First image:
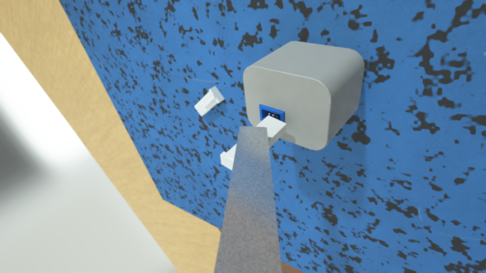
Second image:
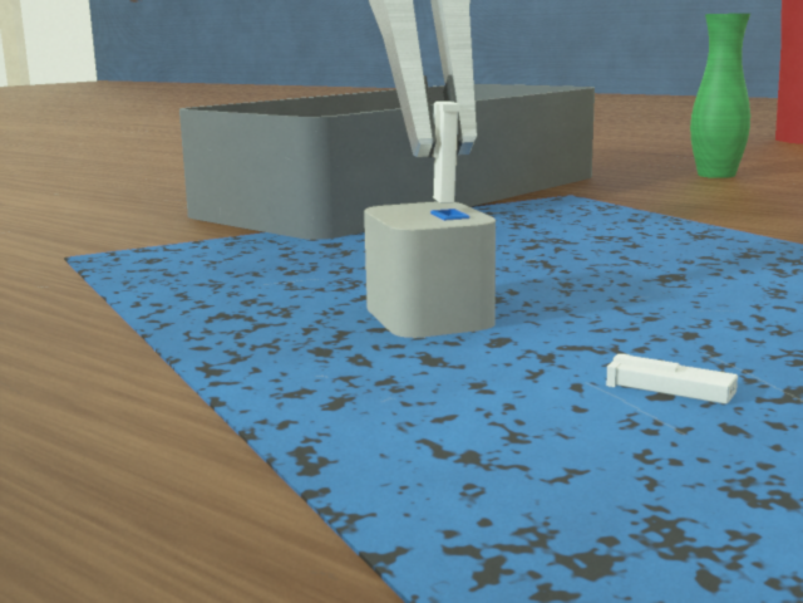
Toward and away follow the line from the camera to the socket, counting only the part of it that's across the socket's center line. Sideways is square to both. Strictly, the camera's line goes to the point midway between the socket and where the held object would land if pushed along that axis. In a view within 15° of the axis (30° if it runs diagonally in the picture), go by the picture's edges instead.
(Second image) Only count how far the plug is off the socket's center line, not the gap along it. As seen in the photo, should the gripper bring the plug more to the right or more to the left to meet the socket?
It should bring it more to the right.
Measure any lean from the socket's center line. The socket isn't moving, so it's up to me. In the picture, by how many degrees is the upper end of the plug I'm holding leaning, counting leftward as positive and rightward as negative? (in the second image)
-3°
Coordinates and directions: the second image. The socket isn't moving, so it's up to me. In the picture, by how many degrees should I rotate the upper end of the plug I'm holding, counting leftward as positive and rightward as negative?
3°
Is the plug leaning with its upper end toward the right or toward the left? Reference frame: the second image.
Its upper end is leaning toward the right.
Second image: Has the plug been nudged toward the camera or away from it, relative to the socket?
Away from it
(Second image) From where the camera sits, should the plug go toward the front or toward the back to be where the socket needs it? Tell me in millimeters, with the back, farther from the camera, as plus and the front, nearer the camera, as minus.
-4.6 mm
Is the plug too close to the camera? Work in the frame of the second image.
No.
